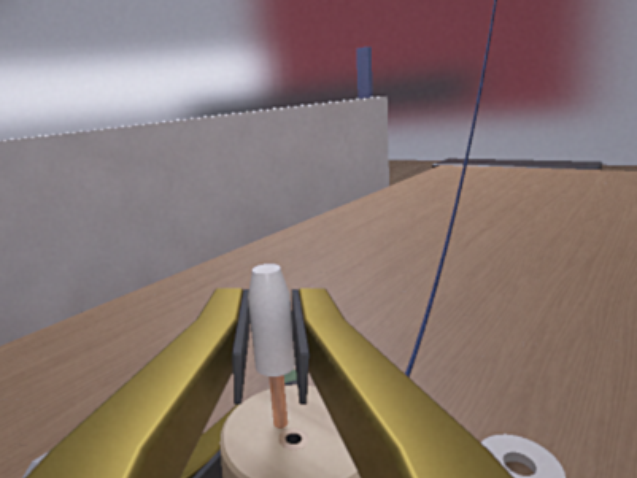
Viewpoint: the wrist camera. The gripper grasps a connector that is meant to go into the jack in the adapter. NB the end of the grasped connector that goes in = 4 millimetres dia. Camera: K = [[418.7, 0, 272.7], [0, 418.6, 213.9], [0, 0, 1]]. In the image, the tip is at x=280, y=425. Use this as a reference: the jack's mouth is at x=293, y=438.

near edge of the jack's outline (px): x=294, y=445
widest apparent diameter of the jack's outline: 17 px
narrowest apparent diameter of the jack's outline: 12 px
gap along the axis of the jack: 0 mm
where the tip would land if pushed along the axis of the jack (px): x=281, y=425
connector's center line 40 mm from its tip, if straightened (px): x=275, y=285
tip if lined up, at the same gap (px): x=293, y=438
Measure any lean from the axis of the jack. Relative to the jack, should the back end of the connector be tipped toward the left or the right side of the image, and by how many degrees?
Toward the right side, 2.6 degrees
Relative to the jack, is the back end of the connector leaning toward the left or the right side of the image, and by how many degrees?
Toward the left side, 2.6 degrees
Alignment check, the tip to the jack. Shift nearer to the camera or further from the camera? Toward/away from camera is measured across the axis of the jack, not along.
nearer
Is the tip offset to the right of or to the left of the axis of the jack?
left
